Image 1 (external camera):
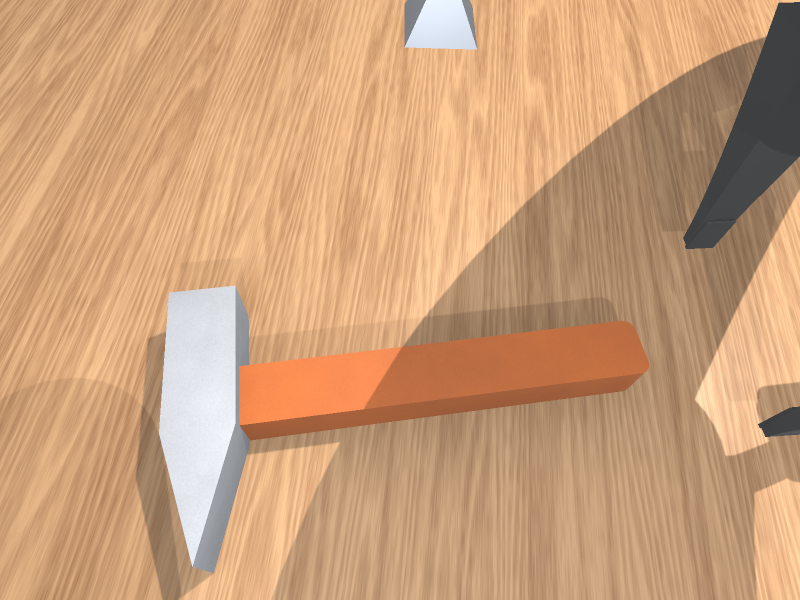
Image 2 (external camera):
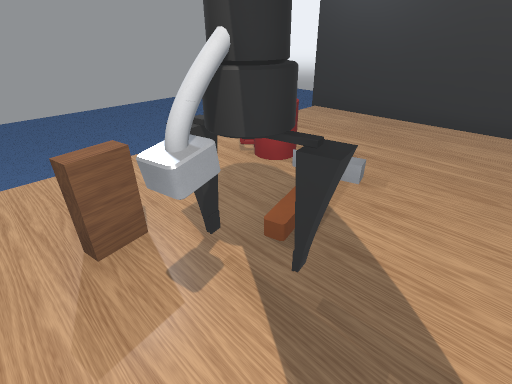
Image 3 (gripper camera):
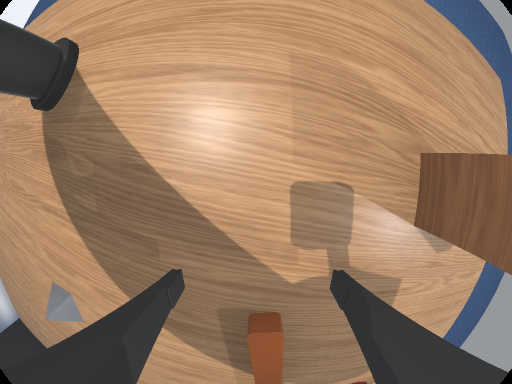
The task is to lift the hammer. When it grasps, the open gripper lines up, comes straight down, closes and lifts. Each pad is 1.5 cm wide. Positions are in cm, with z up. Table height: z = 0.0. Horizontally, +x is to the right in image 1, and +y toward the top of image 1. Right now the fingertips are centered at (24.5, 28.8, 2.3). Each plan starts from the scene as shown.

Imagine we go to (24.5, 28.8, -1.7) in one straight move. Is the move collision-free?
No.

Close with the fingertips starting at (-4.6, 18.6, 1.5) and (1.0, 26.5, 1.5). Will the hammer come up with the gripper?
No

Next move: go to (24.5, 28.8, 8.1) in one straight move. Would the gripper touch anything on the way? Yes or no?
No

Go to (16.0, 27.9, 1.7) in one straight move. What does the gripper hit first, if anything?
Nothing
